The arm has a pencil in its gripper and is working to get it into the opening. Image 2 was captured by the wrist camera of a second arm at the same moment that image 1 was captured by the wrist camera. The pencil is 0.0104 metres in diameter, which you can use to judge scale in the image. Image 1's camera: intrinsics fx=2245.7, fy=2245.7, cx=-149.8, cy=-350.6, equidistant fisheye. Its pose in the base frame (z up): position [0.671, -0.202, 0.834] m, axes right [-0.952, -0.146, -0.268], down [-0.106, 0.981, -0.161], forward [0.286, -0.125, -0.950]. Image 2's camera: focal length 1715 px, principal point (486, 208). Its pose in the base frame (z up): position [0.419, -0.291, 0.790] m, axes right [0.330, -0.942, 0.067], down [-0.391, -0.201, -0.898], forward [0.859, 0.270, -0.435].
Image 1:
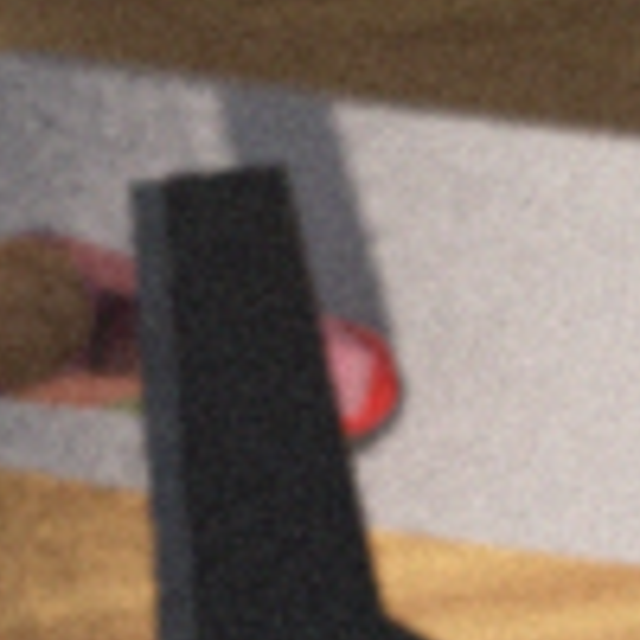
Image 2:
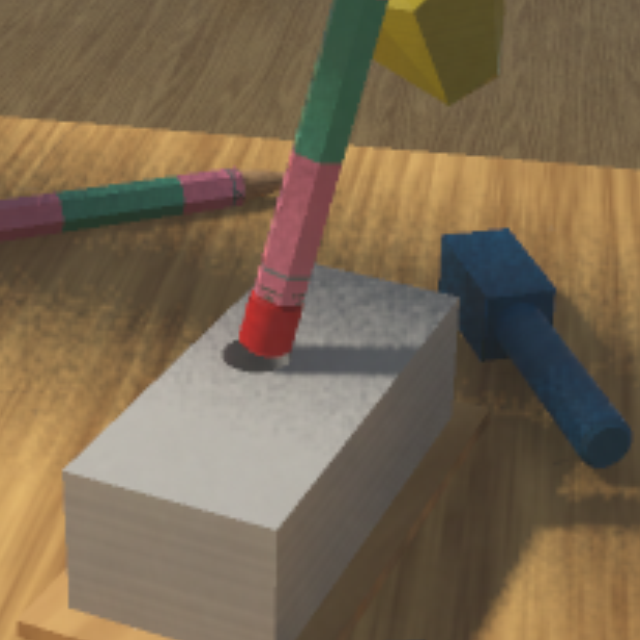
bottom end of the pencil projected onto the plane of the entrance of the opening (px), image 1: (347, 375)
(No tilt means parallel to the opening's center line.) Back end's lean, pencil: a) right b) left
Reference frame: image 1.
b
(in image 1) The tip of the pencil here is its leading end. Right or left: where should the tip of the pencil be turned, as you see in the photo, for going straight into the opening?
left
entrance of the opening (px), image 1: (335, 392)
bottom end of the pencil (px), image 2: (263, 347)
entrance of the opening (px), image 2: (257, 354)
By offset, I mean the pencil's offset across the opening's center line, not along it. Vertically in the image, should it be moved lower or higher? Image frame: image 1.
Lower
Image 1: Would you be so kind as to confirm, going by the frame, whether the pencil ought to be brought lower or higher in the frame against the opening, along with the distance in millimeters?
Lower, 2 mm
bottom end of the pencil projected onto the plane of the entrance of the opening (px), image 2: (263, 358)
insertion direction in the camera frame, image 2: [-0.07, 0.90, 0.43]
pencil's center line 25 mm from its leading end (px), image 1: (283, 367)
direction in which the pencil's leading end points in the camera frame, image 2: [-0.29, 0.91, 0.30]
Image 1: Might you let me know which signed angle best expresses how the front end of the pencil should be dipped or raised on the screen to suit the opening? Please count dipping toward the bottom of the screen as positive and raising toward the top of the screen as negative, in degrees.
-11°
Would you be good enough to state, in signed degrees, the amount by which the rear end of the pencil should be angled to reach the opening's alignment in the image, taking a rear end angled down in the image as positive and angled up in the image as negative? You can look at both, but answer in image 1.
+11°
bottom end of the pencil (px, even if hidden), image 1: (346, 379)
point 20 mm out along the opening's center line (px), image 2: (258, 262)
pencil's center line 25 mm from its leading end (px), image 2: (296, 228)
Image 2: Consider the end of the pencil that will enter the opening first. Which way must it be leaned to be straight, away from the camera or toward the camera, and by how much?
Away from the camera, 6°
